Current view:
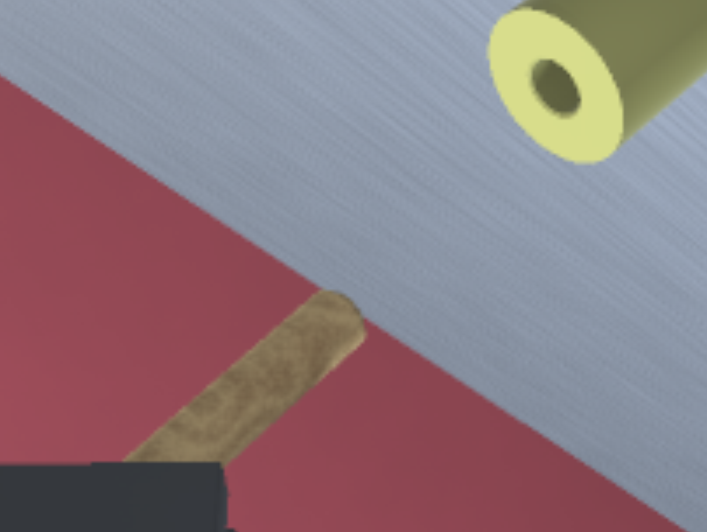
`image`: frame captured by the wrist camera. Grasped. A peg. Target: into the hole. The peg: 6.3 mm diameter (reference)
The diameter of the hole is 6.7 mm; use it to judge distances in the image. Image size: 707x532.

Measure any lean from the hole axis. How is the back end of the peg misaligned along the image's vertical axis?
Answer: Tilted down

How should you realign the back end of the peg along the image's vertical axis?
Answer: Tilt it up

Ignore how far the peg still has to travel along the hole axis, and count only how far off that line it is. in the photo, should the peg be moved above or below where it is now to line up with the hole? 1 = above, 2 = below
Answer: 1

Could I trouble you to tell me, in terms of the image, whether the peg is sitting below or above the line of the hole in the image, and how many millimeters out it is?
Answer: Below, 4 mm

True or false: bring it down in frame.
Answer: False

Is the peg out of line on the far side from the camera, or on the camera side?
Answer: On the camera side, 2 mm.
